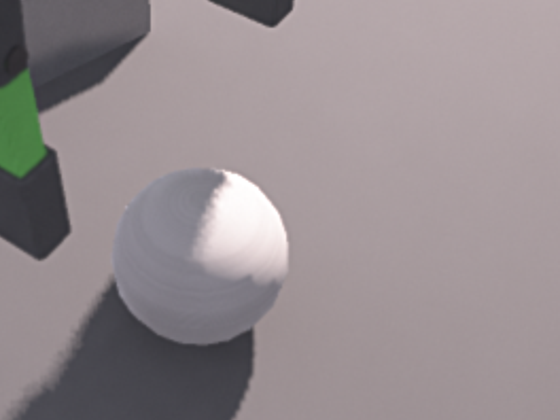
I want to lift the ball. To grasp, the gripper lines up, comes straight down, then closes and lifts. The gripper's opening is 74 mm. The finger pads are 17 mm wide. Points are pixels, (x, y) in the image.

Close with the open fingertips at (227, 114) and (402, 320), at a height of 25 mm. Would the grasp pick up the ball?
No.
